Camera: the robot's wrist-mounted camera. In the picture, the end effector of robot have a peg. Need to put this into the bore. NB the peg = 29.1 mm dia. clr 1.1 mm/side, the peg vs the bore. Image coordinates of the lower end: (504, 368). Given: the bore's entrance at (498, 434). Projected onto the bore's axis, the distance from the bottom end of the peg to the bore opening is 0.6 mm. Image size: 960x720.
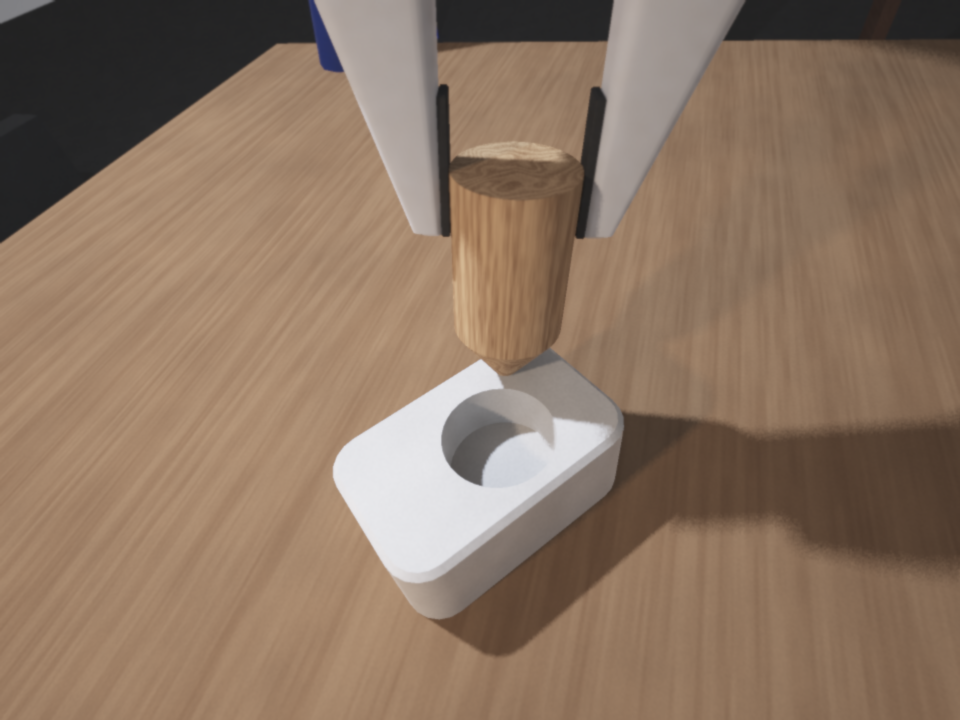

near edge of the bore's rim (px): (504, 487)
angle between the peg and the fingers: 2 deg
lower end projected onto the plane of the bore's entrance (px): (504, 369)
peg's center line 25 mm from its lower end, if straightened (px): (497, 306)

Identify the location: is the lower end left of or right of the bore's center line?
right

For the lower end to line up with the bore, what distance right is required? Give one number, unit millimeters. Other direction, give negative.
-4.2

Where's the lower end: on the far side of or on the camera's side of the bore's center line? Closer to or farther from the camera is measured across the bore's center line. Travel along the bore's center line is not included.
far side

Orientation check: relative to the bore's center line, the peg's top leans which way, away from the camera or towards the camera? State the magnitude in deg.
5 deg away

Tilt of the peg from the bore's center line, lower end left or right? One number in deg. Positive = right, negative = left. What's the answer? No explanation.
-7
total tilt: 8 deg
